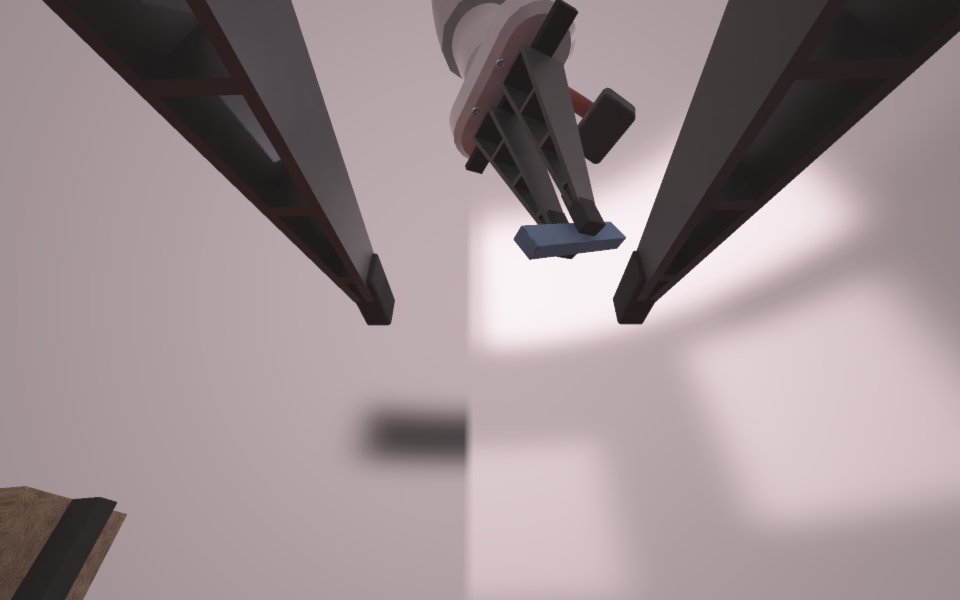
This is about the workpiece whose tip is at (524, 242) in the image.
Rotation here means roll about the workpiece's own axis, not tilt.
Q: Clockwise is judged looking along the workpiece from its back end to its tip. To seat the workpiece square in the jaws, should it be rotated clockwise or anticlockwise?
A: anticlockwise
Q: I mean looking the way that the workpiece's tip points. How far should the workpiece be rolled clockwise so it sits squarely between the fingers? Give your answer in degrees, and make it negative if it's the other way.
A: -7.3
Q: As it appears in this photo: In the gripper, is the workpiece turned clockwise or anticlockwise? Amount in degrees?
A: 7.3° anticlockwise
